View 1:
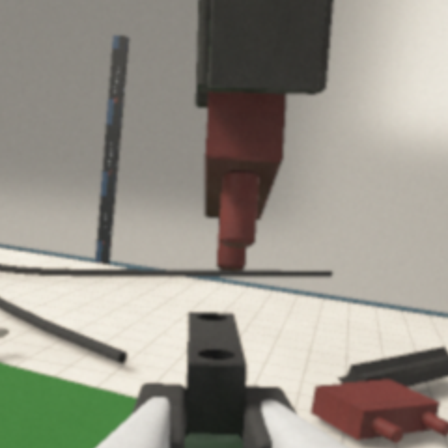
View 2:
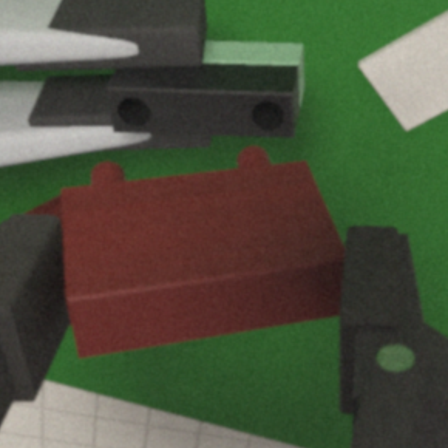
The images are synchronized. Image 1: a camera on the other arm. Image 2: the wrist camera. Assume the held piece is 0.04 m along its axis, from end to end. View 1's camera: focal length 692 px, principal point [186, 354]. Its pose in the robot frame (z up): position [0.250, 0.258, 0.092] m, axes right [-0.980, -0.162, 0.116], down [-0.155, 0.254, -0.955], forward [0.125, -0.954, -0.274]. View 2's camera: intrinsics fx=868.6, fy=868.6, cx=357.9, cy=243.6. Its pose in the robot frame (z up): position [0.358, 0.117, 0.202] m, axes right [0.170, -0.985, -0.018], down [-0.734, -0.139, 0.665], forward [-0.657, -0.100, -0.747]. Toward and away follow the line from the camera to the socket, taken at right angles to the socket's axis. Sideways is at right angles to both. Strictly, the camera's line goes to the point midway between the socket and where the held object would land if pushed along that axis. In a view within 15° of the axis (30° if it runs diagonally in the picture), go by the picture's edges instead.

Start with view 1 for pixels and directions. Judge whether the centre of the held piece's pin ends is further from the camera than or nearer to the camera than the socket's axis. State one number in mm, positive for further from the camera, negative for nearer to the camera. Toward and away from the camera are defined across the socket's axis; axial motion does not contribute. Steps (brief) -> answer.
View 1: leading end at [233, 258], socket at [214, 334]
View 2: leading end at [181, 165], socket at [200, 114]
Let g be the gap along the axis, d the offset away from view 1's camera, and s the offset to the right in view 1
s ≈ 2.9 mm
In view 1 it looks 13.6 mm out along the axis: 0.96 g + 0.26 d = 13.6
In view 2 it looks 0.0 mm across the axis (right is positive): 0.94 d + 0.34 s = 0.0
Solving: g = 14.5 mm, d = -1.0 mm
Answer: -1.0
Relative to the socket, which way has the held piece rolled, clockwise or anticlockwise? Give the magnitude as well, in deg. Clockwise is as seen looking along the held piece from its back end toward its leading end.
clockwise, 2°
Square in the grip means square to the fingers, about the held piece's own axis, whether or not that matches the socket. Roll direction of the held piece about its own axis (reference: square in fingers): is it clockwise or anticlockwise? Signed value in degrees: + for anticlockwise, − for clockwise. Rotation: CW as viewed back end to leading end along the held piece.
-2
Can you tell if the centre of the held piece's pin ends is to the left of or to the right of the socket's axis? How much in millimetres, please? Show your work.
Leading end at [233, 258], socket at [214, 334]
Gap along the axis ≈ 14.4 mm
Pushed straight in, it lands at [229, 336]
Its miss has a component of 15.9 px to the right
Scale that way ≈ 5.41 px/mm
Offset = 15.9 / 5.41 = 2.9 mm
Answer: right, 2.9 mm
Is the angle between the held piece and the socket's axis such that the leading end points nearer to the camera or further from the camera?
nearer
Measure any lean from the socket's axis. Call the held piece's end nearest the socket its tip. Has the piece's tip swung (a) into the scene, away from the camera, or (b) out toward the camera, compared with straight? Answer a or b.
b
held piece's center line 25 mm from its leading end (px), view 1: [241, 119]
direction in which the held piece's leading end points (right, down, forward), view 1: [-0.06, 1.00, -0.02]
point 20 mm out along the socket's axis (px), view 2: [180, 168]
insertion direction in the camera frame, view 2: [0.04, -0.60, 0.80]
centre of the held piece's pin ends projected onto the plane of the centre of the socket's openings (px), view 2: [196, 127]
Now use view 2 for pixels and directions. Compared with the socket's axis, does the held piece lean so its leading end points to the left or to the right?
left
